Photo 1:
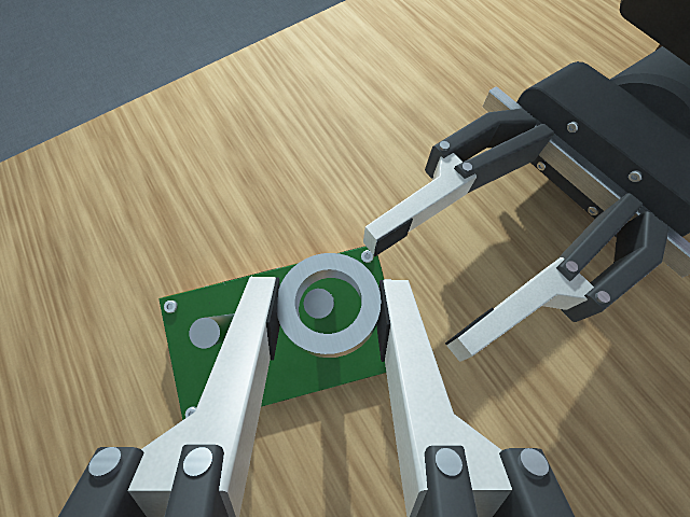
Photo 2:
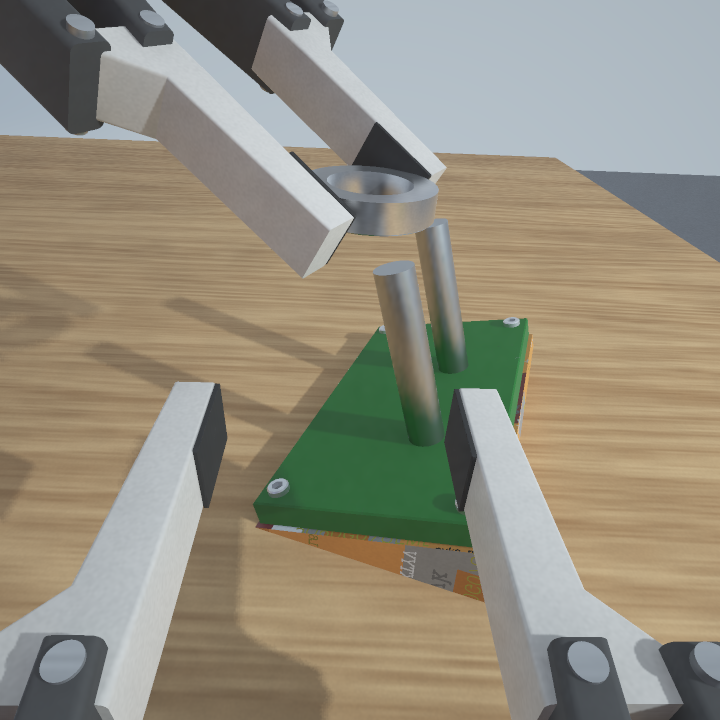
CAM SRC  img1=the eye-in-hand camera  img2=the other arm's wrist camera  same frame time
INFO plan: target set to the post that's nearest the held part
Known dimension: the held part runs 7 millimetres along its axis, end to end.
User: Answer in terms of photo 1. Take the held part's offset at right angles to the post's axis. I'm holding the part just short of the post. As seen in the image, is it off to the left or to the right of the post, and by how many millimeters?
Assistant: To the right, 4 mm
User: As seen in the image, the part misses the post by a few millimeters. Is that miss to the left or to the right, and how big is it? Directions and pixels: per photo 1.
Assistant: To the right, 4 mm
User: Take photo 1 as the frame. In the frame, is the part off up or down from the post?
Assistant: down
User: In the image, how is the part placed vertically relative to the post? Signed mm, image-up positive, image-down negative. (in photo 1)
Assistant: -1 mm
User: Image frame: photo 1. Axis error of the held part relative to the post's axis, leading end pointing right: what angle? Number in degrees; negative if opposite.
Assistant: 4
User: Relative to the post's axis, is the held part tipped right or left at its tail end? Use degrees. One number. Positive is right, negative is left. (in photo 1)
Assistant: -4
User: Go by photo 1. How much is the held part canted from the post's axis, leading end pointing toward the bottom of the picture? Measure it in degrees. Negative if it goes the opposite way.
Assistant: 18
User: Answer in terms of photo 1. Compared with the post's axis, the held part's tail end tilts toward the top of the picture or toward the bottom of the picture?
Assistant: up
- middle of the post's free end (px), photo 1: (318, 303)
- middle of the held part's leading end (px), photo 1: (330, 307)
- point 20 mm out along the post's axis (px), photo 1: (315, 303)
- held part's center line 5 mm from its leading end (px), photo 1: (328, 302)
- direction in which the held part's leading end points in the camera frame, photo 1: [0.04, 0.41, 0.91]
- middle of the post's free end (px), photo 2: (393, 267)
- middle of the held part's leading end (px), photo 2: (367, 213)
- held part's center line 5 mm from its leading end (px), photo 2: (369, 191)
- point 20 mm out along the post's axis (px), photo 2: (377, 185)
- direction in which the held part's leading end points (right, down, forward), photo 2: [-0.07, 0.84, 0.54]
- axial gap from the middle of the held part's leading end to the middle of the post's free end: 15 mm
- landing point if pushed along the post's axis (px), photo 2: (380, 274)
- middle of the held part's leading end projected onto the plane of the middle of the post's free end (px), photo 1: (331, 306)
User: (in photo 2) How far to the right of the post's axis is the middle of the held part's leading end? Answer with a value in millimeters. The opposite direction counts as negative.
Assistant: -3
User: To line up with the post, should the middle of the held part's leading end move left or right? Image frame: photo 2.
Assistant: right
